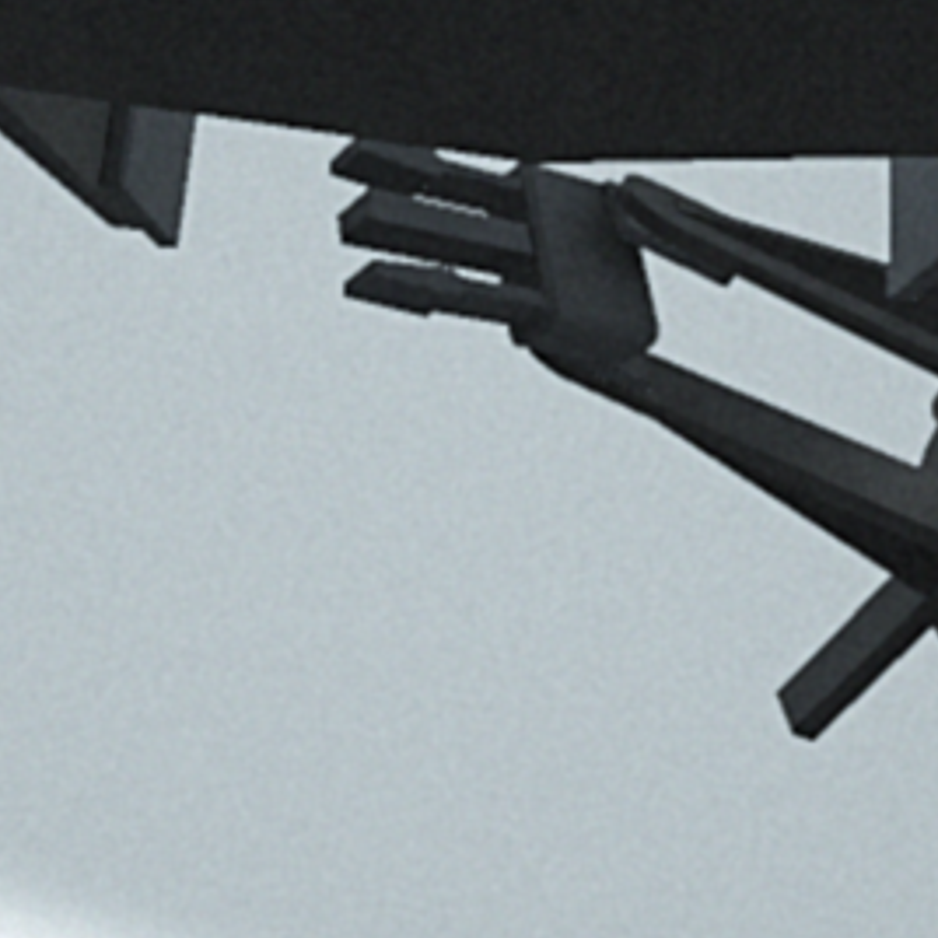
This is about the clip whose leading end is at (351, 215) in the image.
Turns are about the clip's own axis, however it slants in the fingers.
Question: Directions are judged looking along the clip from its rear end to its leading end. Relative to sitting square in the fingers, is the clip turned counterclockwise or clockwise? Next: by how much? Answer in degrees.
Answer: Counterclockwise, 26.8°
